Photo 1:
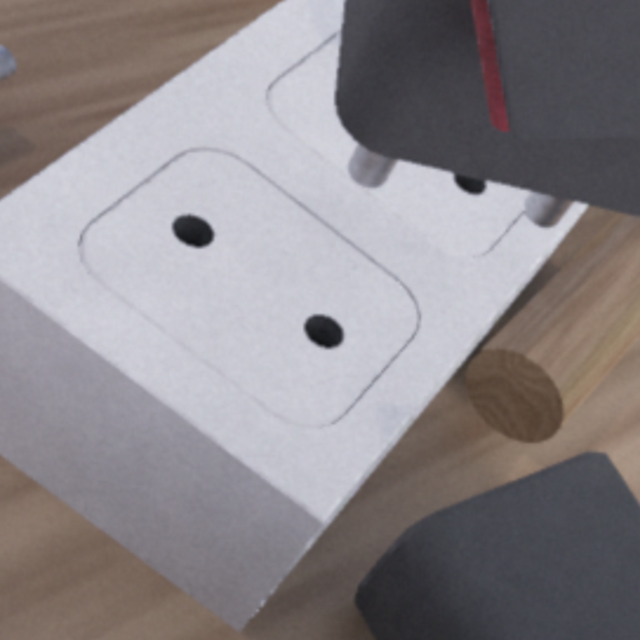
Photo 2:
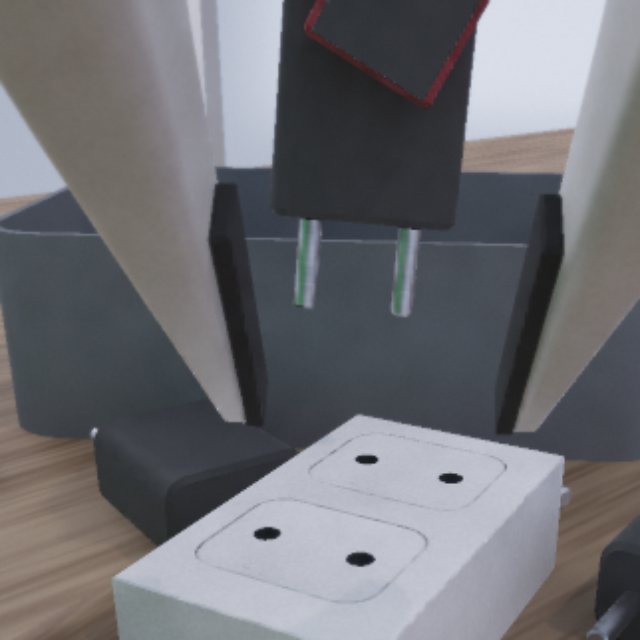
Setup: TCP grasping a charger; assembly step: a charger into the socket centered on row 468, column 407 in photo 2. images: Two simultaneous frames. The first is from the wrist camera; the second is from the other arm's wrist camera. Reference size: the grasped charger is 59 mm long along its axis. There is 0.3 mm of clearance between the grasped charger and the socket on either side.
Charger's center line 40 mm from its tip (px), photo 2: (371, 96)
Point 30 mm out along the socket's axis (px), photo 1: (357, 115)
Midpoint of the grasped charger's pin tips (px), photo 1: (455, 193)
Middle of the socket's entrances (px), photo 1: (259, 281)
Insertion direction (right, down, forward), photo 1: [-0.52, 0.58, 0.62]
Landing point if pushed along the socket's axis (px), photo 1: (345, 355)

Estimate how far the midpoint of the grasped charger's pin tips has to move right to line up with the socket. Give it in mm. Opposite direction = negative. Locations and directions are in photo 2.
11

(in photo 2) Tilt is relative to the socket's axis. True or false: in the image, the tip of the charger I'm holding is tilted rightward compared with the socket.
False

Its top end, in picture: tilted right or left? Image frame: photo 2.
right
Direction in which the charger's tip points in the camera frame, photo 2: [-0.09, 0.96, 0.27]

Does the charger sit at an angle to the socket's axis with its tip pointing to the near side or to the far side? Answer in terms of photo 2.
Near side
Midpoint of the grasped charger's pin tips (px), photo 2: (352, 311)

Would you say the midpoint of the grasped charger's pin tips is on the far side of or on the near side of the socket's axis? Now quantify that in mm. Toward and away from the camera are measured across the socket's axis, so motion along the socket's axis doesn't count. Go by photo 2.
Far side, 7 mm

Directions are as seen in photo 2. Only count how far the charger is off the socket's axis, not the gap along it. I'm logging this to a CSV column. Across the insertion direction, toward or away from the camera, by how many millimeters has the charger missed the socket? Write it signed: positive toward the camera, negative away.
-7
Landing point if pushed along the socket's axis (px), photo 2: (353, 454)
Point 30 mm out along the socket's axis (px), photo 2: (410, 325)

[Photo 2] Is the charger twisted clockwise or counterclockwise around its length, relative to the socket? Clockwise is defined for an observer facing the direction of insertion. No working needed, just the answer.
Counterclockwise
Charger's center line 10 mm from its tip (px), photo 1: (488, 142)

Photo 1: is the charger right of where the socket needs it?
yes

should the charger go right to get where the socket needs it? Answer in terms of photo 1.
no
